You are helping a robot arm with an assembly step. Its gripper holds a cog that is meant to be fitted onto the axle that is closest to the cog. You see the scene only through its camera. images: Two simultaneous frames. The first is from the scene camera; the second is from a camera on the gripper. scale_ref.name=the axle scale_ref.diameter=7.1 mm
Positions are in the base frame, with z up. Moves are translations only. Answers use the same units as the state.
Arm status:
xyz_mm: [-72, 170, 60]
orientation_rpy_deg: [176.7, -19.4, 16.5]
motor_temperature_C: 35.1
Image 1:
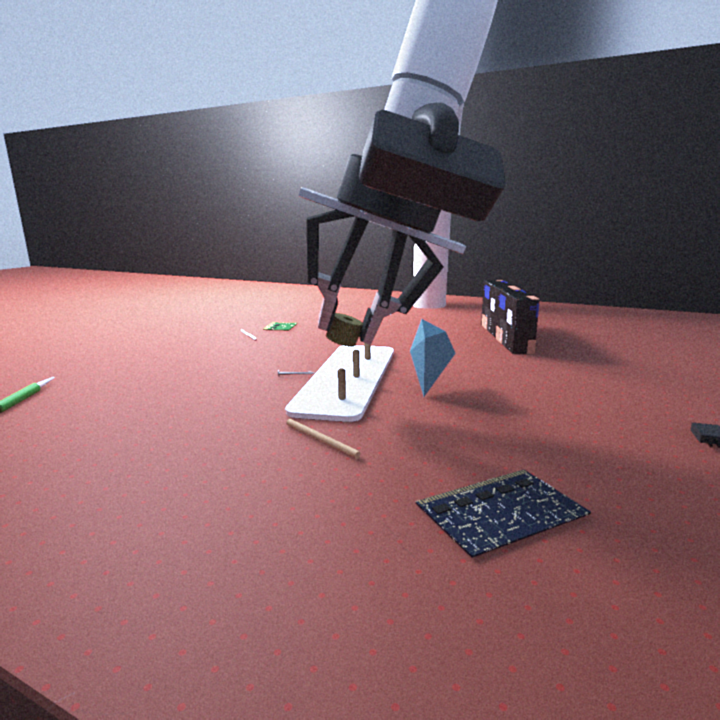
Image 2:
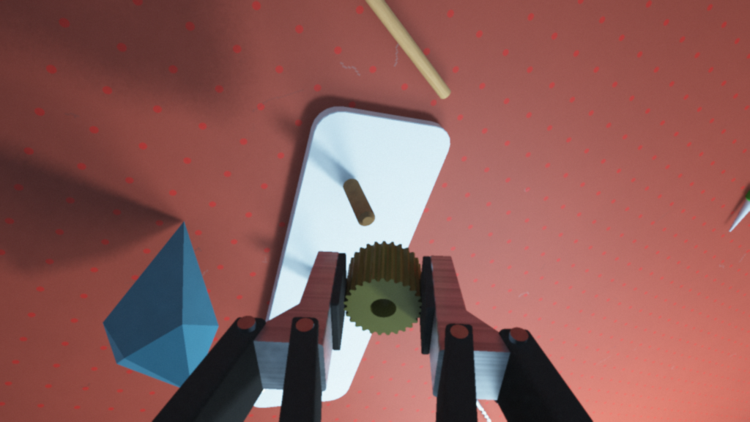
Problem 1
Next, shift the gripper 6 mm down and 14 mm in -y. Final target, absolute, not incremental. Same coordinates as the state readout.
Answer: [-72, 156, 54]
